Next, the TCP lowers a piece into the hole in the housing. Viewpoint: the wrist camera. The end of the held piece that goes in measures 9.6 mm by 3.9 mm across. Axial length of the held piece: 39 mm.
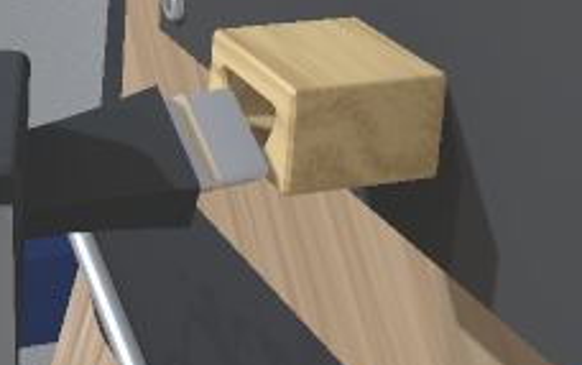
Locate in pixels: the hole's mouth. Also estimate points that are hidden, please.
[246, 109]
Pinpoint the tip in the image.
[246, 140]
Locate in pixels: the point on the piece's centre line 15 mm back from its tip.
[86, 172]
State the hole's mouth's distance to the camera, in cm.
12.8 cm
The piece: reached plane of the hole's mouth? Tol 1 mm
Yes
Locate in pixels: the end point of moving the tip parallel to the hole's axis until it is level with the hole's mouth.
[250, 140]
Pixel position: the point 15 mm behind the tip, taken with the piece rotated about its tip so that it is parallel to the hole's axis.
[89, 159]
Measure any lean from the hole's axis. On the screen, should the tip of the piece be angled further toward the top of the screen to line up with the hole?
No
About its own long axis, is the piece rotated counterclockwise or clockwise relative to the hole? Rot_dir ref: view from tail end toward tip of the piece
Clockwise
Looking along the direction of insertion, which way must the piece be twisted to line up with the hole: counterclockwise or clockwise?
counterclockwise
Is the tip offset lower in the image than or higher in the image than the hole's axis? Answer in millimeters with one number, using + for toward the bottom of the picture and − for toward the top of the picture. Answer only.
2.7
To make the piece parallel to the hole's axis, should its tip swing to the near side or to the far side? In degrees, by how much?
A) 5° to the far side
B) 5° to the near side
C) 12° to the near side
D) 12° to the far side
A
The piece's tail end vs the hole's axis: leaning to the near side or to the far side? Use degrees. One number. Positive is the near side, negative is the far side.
-5
